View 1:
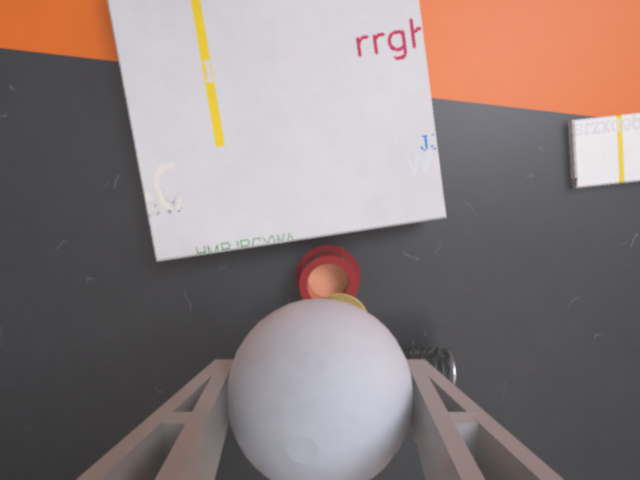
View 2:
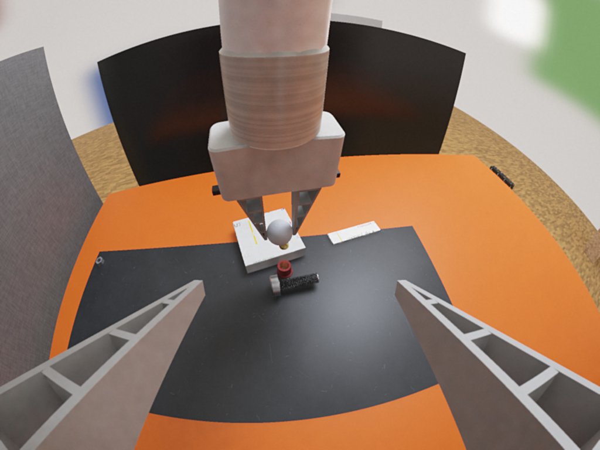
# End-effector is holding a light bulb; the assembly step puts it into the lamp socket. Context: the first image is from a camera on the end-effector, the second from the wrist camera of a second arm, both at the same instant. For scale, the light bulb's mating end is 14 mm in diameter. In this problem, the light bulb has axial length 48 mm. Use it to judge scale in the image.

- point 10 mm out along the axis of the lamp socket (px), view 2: (283, 261)
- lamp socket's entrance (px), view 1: (328, 285)

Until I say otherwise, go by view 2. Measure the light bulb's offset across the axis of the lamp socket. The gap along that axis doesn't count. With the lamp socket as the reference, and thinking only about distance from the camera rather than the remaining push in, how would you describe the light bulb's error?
Further from the camera than the target
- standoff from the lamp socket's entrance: 45 mm
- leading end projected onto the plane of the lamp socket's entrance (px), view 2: (285, 265)

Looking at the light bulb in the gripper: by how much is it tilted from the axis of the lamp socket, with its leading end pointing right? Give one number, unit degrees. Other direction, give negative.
8.0
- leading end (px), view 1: (340, 319)
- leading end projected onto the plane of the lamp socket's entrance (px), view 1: (335, 283)
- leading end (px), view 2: (284, 245)
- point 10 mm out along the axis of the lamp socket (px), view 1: (329, 291)

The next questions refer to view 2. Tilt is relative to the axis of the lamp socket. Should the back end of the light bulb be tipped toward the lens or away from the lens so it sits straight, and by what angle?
Away from the lens, 8.5°

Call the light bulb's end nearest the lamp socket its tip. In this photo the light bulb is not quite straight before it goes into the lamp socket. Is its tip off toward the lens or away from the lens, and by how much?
Away from the lens, 8.5°
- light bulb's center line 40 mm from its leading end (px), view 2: (278, 229)
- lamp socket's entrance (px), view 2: (284, 265)
